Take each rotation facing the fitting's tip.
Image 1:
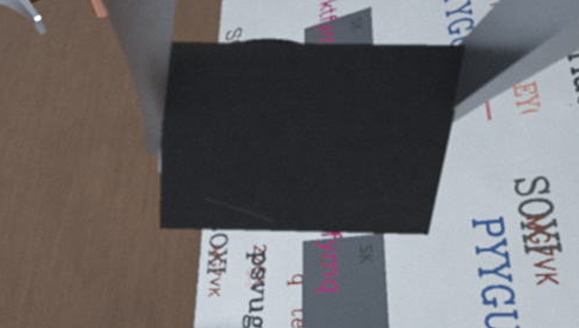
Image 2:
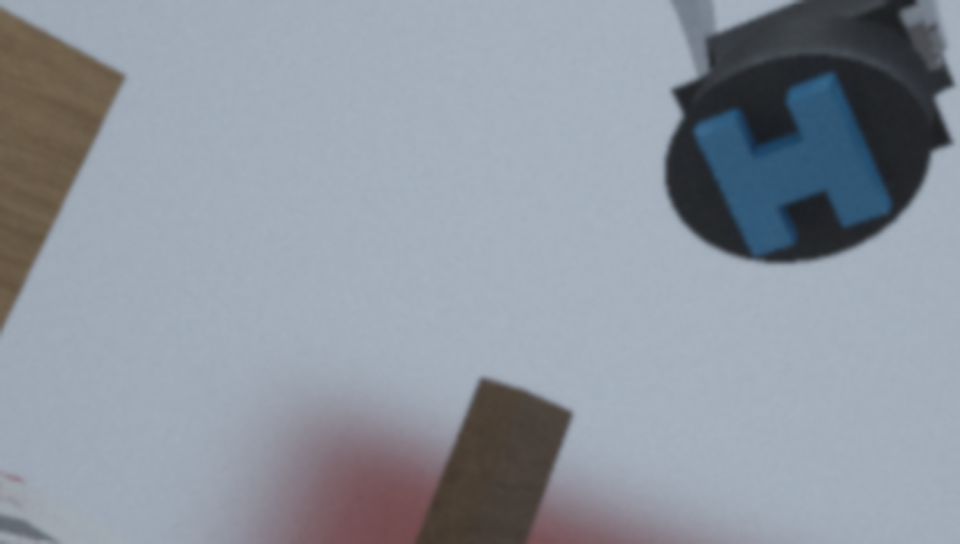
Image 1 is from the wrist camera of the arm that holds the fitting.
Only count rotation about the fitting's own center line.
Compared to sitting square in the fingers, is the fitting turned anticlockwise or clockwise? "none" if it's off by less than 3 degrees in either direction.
none
